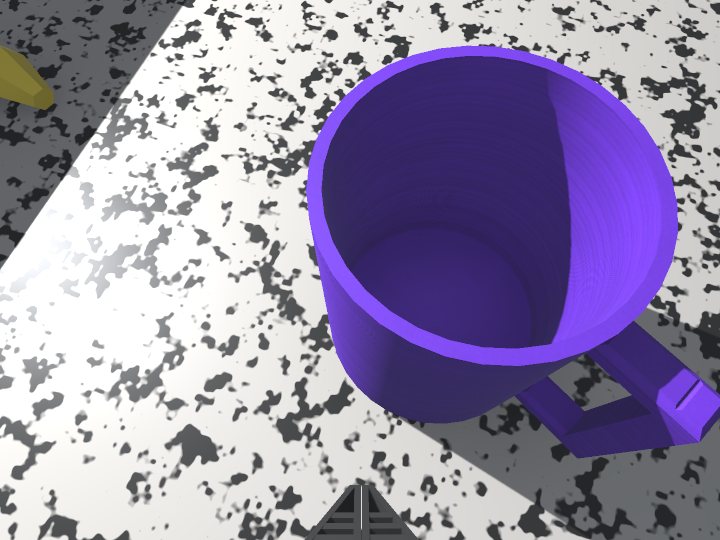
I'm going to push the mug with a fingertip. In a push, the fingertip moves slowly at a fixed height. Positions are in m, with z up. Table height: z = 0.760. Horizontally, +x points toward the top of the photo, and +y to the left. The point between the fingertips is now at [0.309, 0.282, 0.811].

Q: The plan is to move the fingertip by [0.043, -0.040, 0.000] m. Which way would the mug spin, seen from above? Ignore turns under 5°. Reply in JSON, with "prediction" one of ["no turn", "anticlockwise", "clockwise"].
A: {"prediction": "anticlockwise"}

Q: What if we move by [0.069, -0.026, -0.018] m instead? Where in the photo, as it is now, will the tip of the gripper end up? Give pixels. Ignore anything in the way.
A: [434, 292]

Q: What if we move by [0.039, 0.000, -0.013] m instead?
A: [361, 375]
